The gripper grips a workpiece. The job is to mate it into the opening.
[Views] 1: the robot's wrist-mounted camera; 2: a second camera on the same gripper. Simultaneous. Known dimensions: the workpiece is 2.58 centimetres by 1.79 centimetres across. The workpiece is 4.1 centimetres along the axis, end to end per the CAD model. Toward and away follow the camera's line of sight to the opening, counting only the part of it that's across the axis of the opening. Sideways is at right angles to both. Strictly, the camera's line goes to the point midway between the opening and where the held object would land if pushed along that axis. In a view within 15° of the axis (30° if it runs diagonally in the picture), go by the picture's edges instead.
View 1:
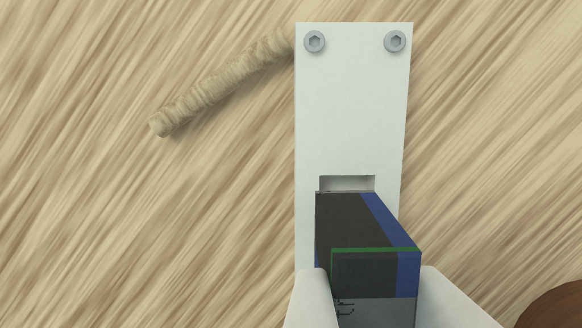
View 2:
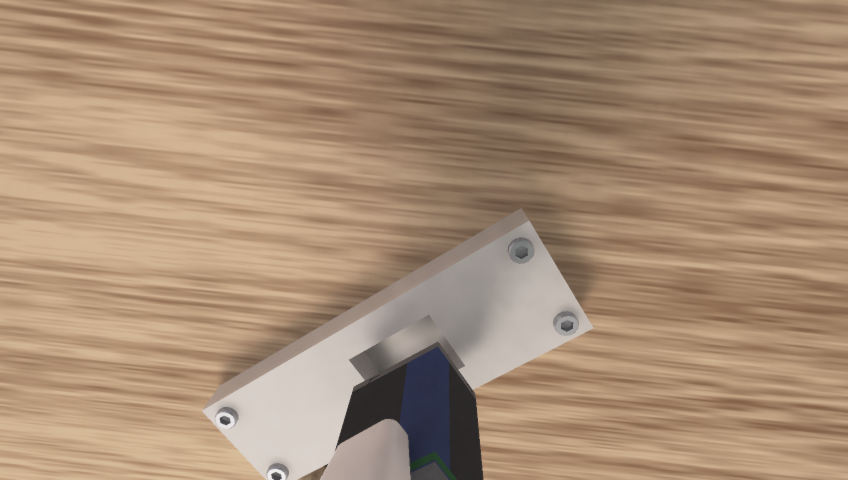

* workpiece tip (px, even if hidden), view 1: (342, 228)
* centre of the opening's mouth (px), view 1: (345, 212)
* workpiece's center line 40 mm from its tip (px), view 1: (374, 309)
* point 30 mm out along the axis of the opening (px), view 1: (365, 258)
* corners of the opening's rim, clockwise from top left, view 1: (319, 175), (375, 174), (371, 247), (318, 248)
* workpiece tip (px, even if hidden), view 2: (414, 388)
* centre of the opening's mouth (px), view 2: (406, 362)
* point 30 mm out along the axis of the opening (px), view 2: (398, 439)
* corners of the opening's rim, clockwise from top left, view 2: (348, 359), (428, 314), (465, 366), (386, 407)
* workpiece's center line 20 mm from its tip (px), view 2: (408, 444)
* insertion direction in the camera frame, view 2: [0.04, -0.33, 0.94]
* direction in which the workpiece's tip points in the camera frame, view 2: [0.05, -0.34, 0.94]
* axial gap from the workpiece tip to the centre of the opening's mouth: 9.5 mm
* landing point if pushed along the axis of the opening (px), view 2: (416, 367)
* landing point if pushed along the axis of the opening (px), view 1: (338, 216)
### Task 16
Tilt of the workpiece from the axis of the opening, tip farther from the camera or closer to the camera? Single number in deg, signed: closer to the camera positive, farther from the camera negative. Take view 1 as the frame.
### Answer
-0.9
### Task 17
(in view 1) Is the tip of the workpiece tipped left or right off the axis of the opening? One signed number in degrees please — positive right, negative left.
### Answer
-0.3
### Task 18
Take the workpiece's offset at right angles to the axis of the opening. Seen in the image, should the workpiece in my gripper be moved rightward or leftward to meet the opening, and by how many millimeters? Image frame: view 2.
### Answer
Leftward, 2.7 mm
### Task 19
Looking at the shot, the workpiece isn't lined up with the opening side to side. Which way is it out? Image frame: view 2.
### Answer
Right
